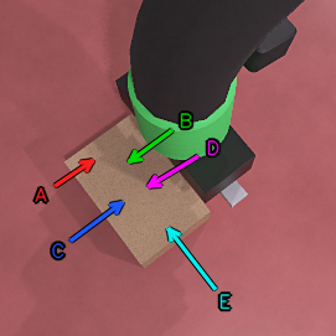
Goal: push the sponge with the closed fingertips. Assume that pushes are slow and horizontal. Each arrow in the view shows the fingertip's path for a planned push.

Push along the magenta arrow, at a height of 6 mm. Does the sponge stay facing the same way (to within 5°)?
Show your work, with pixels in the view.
The push goes from (197, 156) to (149, 185).
In the view, it goes mostly left.
The center of mass is at (138, 190).
The push's line passes through the center of mass.
Pushing left, through the center of mass, slides it with almost no turn.
Answer: Yes.
